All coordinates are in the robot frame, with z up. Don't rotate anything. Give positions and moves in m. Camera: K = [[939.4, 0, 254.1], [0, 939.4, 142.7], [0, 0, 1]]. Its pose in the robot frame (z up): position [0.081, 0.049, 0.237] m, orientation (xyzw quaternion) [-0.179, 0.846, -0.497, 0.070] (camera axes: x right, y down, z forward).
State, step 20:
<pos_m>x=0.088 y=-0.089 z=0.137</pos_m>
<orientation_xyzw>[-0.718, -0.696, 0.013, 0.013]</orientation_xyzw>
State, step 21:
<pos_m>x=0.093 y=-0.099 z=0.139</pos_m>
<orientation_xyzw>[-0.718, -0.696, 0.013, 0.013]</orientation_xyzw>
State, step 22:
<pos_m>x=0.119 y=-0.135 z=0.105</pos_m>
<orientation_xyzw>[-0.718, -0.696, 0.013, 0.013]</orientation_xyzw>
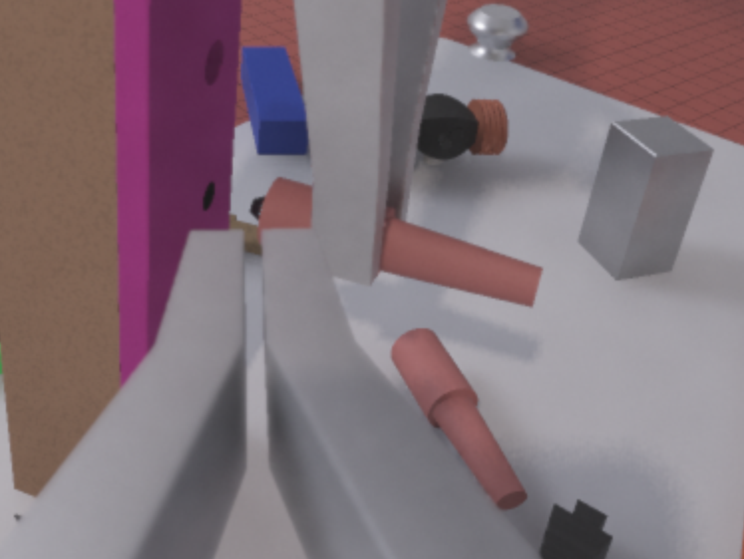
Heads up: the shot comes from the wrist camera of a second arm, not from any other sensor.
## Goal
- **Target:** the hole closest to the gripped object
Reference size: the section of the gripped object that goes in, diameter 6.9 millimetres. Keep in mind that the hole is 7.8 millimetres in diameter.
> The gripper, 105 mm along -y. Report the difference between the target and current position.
x=0.000 y=-0.105 z=0.000
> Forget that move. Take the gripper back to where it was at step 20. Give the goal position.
x=0.088 y=-0.089 z=0.137
